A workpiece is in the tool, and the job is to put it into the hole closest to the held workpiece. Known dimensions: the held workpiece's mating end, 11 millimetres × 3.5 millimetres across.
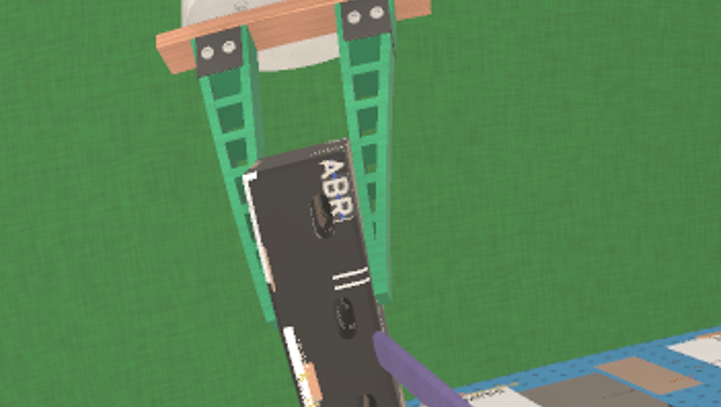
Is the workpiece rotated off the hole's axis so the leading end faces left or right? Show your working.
Leading end at (377, 344)
30 mm back along its center line: (415, 378)
If it were straight, that would be at (377, 383)
The difference has a component of 38.4 px right
At about 3.75 px/mm, that's 38.4 / 3.75 = 10.2 mm
Its tail end leans asin(10.2 / 30) = 20° that way, so its leading end points left
So: Left

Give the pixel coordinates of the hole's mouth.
(345, 318)

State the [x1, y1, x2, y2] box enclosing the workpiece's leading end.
[372, 333, 382, 354]

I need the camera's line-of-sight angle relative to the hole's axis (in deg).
18°

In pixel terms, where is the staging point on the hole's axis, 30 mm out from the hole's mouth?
(341, 351)

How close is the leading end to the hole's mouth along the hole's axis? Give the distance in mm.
23.0 mm

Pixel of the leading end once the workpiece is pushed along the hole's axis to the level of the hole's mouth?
(377, 319)

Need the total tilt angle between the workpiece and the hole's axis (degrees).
20°
